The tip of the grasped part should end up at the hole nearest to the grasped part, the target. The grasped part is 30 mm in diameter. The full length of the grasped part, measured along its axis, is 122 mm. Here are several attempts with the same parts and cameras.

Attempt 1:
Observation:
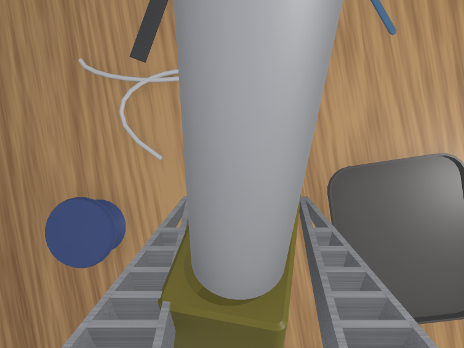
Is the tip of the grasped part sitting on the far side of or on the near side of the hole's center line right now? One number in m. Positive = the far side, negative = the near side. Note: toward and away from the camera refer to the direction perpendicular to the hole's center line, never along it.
0.0002
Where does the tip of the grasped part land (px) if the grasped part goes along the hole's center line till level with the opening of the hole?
(238, 261)
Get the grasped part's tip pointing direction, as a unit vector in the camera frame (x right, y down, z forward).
[-0.05, 0.77, 0.64]

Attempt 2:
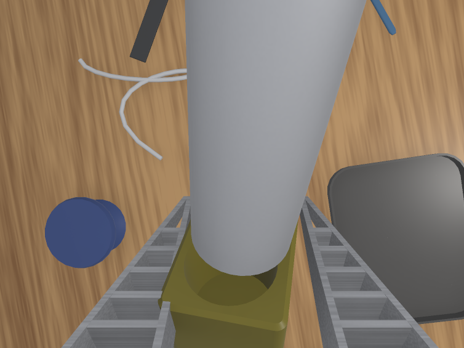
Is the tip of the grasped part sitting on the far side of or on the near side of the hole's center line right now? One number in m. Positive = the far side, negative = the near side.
0.0016
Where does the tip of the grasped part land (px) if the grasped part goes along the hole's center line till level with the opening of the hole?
(241, 257)
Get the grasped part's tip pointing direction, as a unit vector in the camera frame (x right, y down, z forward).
[-0.08, 0.72, 0.69]

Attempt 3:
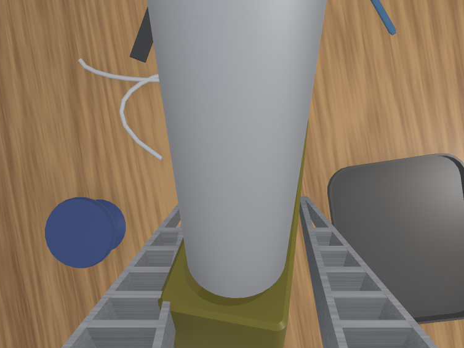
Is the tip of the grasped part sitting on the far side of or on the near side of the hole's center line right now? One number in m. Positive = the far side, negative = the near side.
-0.0022
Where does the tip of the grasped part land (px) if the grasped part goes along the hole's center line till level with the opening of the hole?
(236, 267)
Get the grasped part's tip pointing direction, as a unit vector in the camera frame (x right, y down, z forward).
[-0.01, 0.76, 0.65]

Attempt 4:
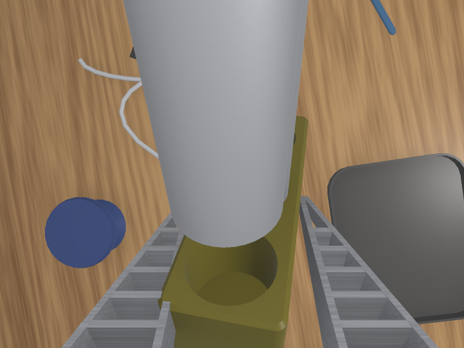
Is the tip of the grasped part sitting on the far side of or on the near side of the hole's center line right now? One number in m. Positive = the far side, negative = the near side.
-0.0001
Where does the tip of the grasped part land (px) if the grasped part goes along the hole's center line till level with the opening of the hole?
(230, 262)
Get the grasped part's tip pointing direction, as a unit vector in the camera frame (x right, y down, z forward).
[0.02, 0.74, 0.67]

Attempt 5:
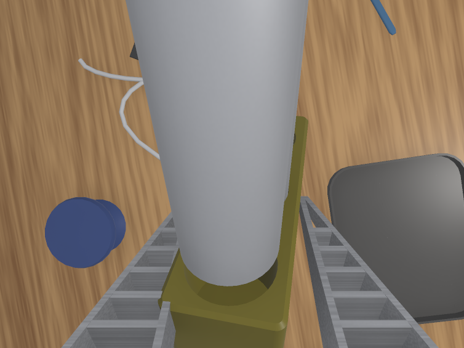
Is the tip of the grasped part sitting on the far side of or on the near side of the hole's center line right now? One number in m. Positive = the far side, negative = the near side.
0.0000
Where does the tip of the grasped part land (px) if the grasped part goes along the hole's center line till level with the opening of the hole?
(230, 261)
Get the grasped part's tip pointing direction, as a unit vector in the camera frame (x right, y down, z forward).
[0.01, 0.74, 0.67]

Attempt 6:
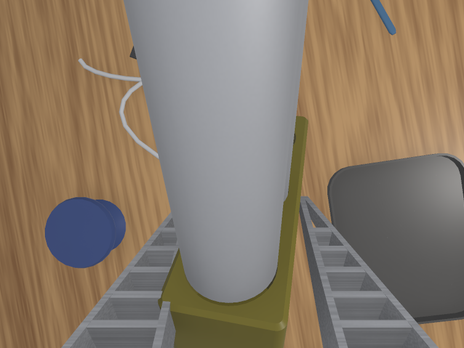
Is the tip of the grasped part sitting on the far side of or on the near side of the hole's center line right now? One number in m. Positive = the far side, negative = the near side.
0.0000
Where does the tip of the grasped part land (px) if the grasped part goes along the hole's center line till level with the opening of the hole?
(230, 261)
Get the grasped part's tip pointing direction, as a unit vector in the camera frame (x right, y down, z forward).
[0.02, 0.74, 0.67]

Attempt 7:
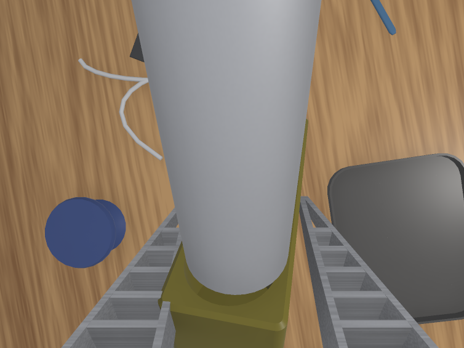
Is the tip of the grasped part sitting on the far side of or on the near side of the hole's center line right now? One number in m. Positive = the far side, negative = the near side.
-0.0036
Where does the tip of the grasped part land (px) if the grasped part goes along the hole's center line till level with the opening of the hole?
(237, 271)
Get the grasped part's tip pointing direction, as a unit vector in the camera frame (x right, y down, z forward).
[0.02, 0.74, 0.67]
